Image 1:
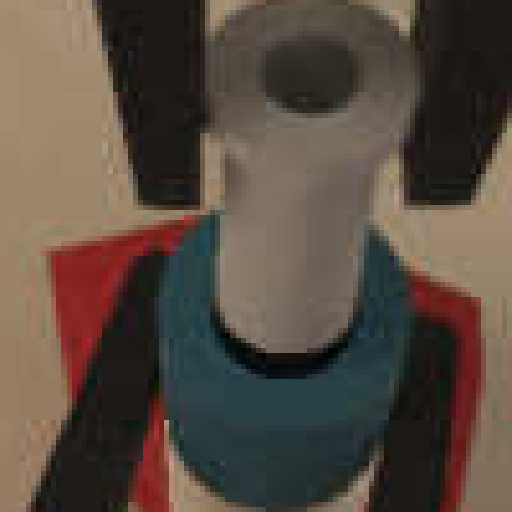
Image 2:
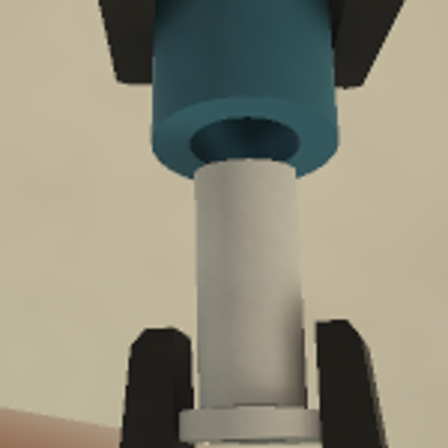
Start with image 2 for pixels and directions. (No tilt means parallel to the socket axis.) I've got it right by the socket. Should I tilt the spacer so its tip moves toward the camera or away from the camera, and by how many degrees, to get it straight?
Tip away from the camera, 11.0°
